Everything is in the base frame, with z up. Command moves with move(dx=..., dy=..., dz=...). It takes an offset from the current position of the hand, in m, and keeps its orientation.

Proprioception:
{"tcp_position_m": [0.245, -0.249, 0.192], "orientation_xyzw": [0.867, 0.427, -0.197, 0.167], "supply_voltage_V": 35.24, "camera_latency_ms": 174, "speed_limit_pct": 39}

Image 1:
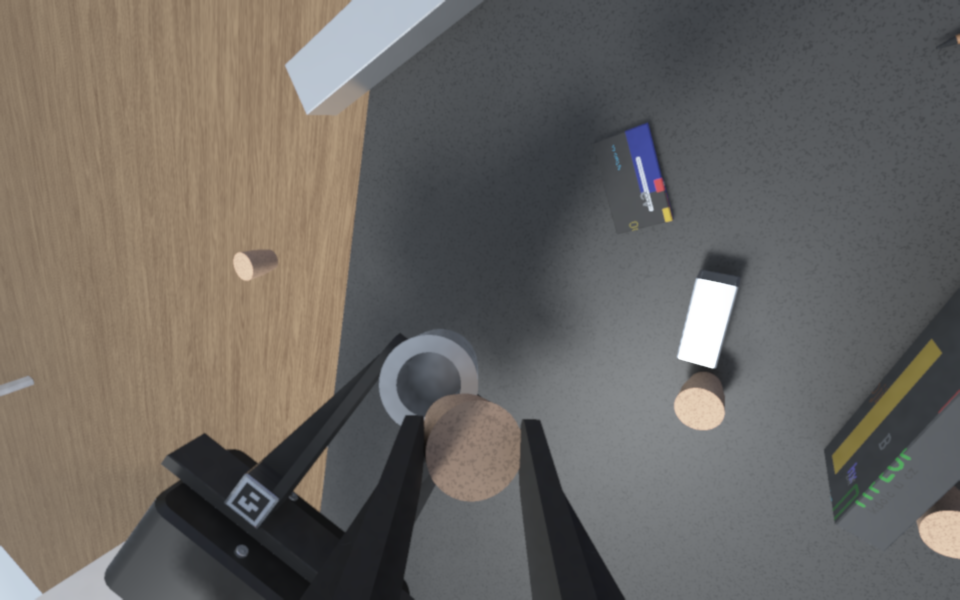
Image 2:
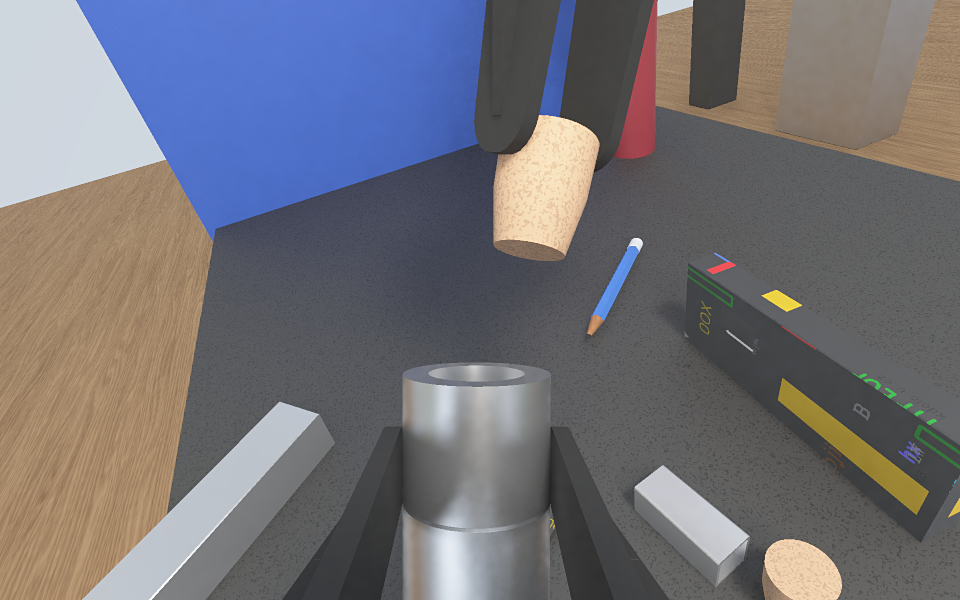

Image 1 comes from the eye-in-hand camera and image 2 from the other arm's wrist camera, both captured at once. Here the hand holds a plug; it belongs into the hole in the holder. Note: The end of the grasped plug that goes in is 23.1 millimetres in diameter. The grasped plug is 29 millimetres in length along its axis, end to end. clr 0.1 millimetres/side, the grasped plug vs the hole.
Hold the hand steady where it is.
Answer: move(dx=0.000, dy=0.000, dz=0.000)
